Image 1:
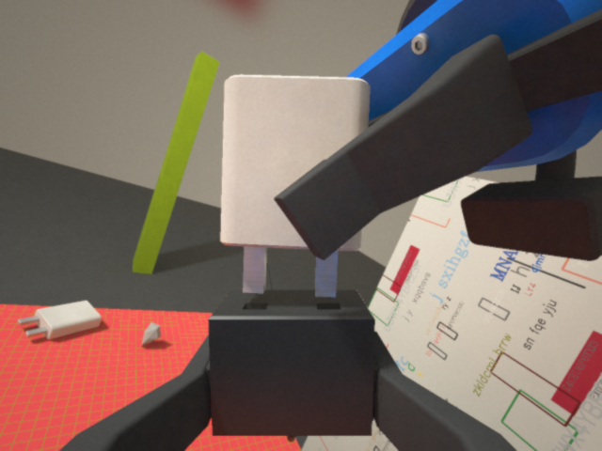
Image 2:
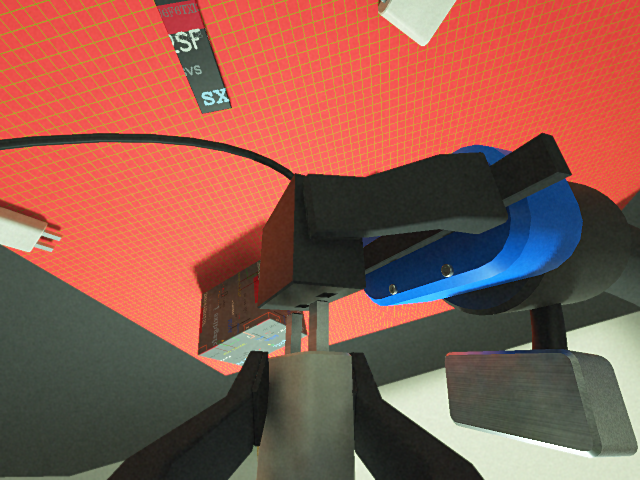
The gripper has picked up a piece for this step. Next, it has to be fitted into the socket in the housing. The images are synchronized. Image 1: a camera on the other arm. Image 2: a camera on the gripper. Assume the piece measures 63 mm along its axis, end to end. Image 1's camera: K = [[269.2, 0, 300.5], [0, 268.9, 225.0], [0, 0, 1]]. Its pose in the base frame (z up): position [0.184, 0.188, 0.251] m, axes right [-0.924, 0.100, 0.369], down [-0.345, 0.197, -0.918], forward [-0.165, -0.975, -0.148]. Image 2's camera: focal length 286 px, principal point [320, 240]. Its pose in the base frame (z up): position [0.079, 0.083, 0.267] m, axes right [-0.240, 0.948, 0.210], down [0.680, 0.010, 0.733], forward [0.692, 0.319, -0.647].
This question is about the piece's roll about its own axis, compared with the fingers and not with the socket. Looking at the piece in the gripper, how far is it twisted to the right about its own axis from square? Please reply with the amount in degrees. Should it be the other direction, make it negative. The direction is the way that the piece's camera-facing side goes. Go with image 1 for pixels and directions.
-24.3
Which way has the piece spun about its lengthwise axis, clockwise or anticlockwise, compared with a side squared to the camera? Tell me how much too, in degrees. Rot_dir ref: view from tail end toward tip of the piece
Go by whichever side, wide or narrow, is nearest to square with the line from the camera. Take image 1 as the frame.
3.7° clockwise
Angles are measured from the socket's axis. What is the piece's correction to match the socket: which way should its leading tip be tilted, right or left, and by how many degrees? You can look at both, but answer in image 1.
Right, 2.5 degrees
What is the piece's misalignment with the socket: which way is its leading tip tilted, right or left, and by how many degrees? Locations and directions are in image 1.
Left, 2.5 degrees
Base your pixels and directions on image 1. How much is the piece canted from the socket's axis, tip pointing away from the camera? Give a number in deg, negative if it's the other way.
-2.6
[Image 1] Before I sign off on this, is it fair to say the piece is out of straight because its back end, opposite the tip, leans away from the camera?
Yes
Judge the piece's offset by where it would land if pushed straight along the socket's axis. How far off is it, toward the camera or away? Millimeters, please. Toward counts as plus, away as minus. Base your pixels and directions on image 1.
-2.8 mm
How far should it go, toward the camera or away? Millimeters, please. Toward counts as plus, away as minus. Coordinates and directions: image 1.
+2.8 mm
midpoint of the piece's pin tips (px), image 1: [289, 294]
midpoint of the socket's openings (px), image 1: [292, 306]
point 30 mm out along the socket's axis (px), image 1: [291, 206]
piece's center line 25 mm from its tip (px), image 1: [292, 214]
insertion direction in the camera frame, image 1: [0.00, 1.00, 0.10]
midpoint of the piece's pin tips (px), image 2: [305, 308]
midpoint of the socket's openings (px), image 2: [313, 301]
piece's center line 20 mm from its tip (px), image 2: [303, 371]
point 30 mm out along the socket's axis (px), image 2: [314, 396]
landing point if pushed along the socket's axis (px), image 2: [305, 301]
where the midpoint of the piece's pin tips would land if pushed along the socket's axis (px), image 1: [289, 302]
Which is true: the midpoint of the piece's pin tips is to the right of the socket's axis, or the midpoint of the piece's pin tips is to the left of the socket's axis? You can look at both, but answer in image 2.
left
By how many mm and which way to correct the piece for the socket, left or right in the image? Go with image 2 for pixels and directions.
2.9 mm right
